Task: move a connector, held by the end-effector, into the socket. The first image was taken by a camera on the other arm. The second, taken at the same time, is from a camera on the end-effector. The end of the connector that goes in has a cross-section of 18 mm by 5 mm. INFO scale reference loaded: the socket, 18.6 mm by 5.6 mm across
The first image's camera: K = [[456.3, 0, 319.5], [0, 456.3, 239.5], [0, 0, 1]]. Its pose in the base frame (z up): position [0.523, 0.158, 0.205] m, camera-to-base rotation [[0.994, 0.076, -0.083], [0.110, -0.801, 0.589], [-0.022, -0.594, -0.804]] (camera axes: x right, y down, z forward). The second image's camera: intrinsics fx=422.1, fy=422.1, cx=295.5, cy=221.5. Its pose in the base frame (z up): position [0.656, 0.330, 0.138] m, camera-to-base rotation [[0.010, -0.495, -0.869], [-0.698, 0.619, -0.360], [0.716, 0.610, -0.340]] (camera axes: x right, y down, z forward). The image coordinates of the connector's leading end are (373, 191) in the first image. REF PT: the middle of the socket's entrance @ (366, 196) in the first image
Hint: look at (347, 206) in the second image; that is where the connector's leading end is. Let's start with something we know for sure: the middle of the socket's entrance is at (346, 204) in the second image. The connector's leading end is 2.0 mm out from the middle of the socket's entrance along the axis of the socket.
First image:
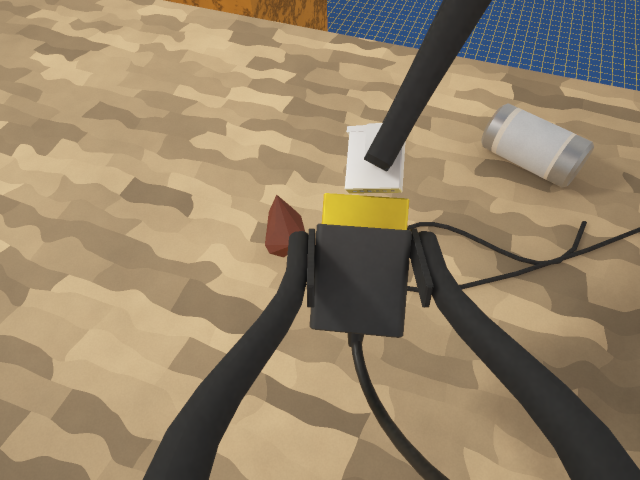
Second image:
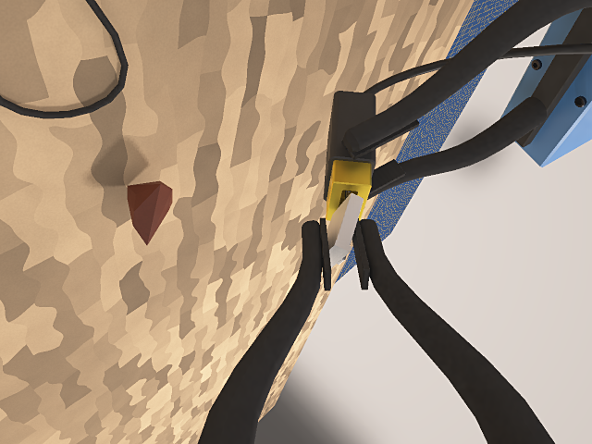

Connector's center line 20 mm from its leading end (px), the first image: (377, 132)
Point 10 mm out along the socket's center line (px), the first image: (368, 165)
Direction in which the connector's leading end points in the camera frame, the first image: [-0.09, 0.98, -0.17]
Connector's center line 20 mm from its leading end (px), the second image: (332, 254)
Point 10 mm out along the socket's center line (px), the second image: (345, 228)
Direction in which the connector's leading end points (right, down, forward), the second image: [0.31, -0.82, 0.47]
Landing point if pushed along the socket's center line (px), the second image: (347, 201)
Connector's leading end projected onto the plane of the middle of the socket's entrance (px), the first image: (372, 197)

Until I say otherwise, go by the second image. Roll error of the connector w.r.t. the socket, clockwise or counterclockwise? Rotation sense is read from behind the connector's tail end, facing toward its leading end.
Clockwise

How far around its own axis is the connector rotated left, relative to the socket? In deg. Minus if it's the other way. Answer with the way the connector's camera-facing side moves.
-15

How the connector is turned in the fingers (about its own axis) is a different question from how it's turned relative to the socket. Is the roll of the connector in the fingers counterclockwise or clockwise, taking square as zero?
Clockwise

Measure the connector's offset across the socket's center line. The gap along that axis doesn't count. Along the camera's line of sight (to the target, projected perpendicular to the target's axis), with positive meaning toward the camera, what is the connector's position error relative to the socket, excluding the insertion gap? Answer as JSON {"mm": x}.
{"mm": 2}
